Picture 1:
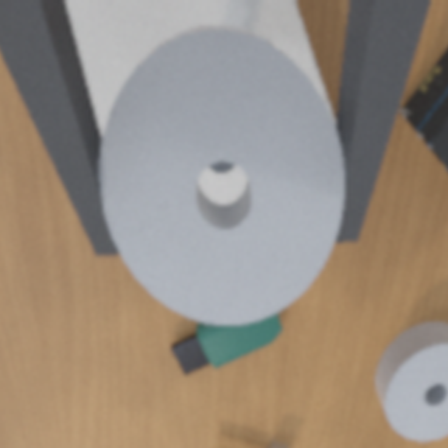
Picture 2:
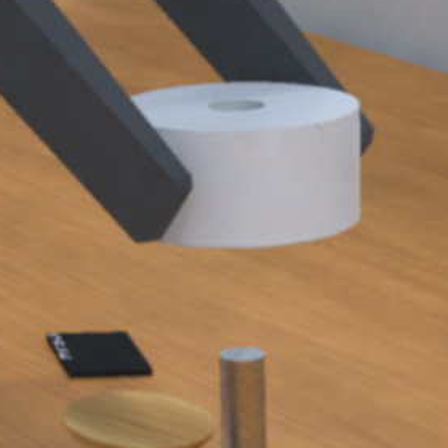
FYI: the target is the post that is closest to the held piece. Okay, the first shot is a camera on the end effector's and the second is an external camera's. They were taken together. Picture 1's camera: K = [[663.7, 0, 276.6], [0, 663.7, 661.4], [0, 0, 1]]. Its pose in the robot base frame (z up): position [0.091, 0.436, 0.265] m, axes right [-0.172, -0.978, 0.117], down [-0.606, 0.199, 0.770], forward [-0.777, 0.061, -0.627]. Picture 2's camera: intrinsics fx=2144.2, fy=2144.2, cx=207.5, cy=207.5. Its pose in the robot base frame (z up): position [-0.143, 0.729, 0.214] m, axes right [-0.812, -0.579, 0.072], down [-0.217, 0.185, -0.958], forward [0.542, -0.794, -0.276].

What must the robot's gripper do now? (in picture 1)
It's lined up and straight, so push it straight on.
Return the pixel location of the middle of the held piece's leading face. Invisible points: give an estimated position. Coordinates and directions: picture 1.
(222,174)
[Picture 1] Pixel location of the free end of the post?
(220,151)
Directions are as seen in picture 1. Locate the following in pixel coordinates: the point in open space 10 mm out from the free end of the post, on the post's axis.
(221,160)
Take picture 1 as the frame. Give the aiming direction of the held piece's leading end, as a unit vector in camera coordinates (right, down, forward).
[-0.07, -0.71, 0.70]
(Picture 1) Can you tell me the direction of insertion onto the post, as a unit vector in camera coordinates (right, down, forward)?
[-0.07, -0.71, 0.70]
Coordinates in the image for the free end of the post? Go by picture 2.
(242,354)
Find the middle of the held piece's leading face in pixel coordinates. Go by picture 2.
(238,217)
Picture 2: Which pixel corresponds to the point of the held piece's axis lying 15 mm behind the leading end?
(236,131)
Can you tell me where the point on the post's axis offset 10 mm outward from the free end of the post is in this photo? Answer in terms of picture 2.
(240,298)
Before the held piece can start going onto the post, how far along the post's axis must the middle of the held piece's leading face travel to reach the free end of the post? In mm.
24.5 mm
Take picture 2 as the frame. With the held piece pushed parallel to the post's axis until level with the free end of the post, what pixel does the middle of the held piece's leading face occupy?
(242,354)
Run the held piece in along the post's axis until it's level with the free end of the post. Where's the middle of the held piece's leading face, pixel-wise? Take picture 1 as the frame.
(220,151)
